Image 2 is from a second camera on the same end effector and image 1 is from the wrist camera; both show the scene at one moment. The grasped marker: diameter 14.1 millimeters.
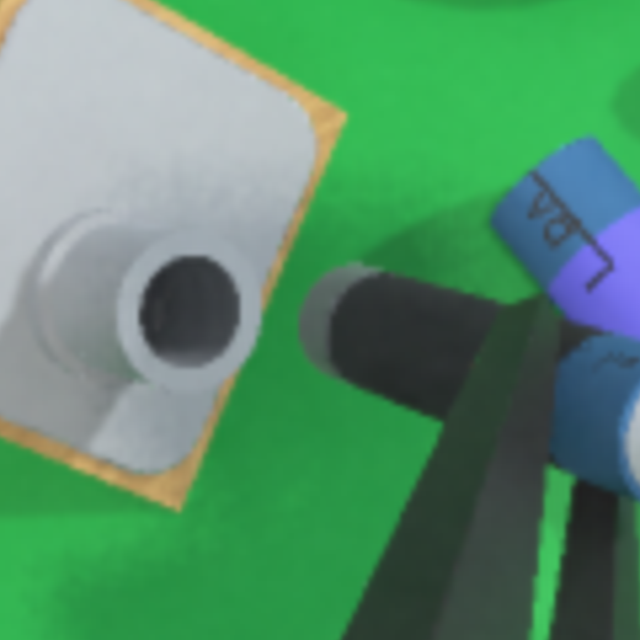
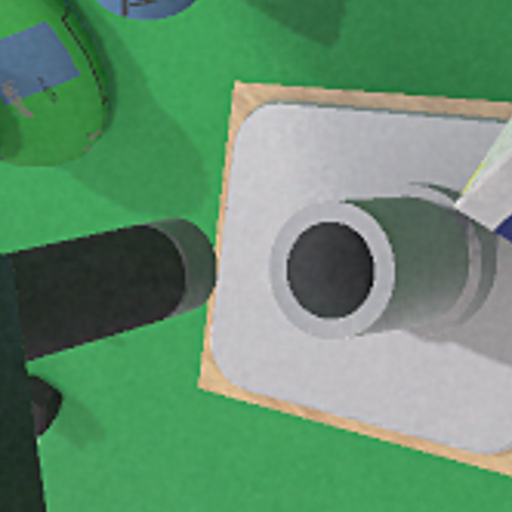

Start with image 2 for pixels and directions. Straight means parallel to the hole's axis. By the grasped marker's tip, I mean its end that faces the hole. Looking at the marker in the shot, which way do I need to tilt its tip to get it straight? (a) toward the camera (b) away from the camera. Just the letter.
a

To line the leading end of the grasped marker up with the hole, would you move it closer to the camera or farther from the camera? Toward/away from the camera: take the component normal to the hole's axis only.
Closer

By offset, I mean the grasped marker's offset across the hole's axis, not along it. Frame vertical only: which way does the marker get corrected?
Toward the bottom

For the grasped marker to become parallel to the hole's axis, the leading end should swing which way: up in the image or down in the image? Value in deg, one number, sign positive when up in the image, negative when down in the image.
-5
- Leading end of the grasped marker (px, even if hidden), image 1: (348,321)
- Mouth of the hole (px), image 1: (190,312)
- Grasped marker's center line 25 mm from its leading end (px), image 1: (449,355)
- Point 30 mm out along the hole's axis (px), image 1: (302,335)
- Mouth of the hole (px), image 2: (329,270)
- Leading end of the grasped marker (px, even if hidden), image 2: (179,264)
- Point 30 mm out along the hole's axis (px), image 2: (215,283)
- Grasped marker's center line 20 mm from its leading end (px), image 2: (96,286)
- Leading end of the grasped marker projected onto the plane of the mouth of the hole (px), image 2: (312,251)
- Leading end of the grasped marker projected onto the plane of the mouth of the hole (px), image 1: (215,296)

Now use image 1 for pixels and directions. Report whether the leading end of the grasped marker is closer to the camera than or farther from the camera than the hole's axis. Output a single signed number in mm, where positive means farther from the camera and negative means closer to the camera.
3.2

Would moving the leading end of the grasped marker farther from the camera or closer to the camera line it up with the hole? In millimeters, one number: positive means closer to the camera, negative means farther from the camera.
3.2
